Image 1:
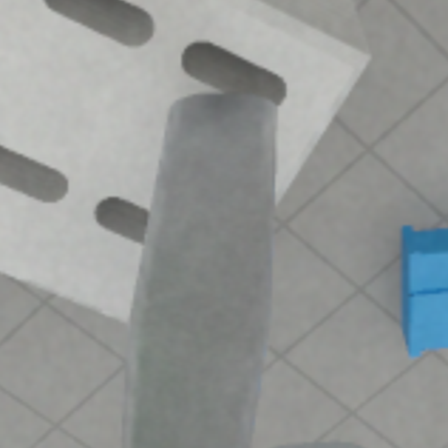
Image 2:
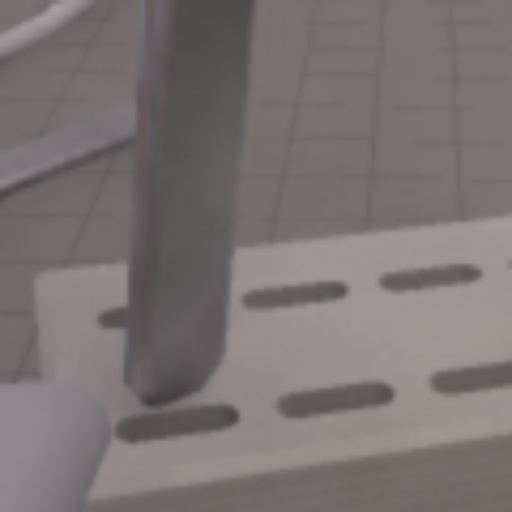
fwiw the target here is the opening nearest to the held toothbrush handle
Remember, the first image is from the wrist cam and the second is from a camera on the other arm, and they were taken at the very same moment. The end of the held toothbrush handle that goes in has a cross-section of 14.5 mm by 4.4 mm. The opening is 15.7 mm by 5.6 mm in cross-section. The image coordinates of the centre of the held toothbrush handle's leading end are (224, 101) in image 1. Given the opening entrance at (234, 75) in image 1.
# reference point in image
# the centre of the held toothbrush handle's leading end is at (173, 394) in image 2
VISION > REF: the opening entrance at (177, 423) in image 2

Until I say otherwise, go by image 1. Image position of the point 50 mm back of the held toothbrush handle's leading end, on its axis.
(203, 286)
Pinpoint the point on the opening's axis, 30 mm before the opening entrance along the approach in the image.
(252, 187)
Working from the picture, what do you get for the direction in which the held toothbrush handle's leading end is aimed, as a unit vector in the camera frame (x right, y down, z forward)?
[0.06, -0.54, 0.84]
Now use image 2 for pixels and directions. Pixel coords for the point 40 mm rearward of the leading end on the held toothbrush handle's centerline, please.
(193, 101)
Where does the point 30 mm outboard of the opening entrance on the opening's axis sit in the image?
(157, 211)
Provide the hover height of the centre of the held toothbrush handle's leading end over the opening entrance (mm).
2.3 mm
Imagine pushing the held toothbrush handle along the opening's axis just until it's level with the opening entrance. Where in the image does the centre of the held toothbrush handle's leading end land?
(174, 409)
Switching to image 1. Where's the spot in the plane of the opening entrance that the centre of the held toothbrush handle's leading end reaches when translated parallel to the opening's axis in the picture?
(223, 93)
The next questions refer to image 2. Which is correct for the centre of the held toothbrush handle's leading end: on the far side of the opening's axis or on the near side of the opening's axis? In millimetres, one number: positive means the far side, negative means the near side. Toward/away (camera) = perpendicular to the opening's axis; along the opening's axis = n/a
+3.0
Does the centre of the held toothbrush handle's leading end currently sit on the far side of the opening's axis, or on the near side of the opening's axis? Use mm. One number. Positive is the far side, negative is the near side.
+3.0
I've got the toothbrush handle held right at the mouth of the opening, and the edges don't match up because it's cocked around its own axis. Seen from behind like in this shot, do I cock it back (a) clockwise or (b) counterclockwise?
a
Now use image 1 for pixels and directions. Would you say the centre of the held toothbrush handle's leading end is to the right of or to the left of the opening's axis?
left
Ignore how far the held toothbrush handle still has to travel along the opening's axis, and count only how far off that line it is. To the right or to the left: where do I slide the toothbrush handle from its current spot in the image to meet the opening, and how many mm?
To the right, 1.9 mm
